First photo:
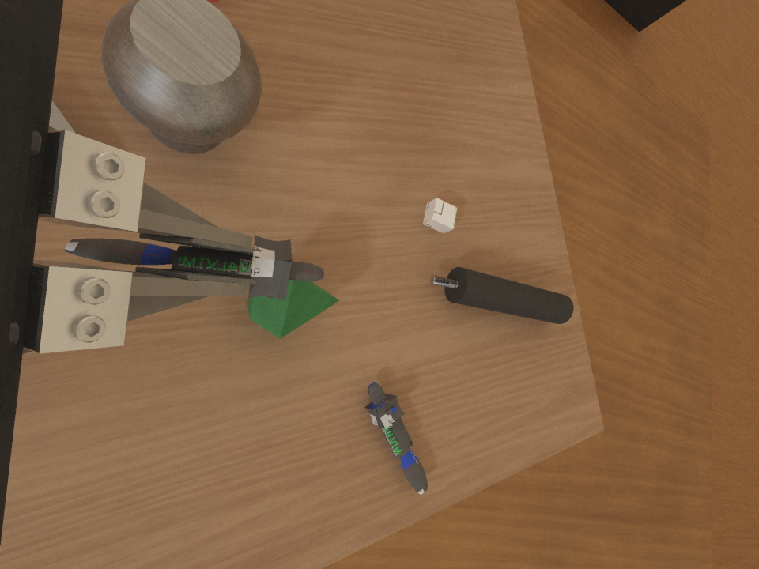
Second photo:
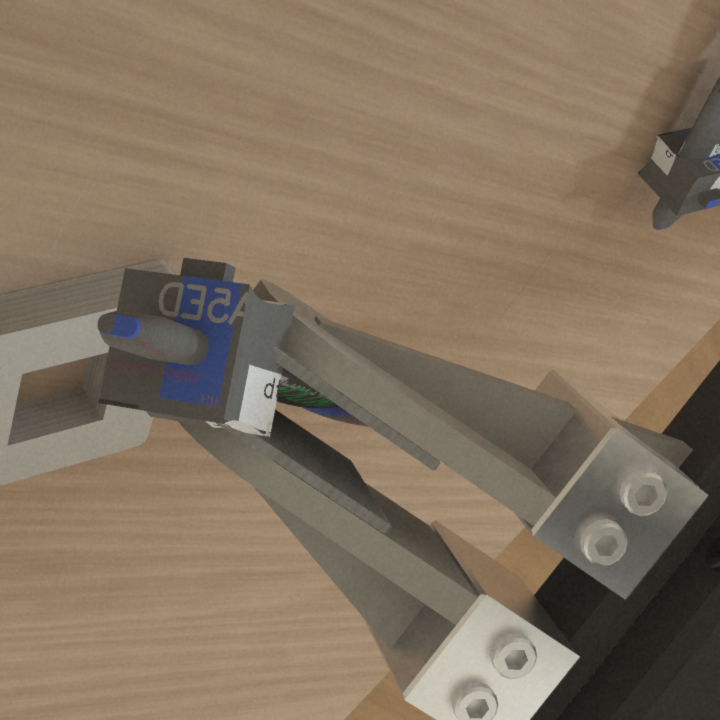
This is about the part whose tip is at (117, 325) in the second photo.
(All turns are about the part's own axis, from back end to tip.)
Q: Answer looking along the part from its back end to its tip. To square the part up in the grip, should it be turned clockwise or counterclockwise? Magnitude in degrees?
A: 29° counterclockwise
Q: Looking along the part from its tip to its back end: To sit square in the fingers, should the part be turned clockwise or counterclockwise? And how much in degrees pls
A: 29° clockwise
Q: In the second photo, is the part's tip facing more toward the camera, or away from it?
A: Toward
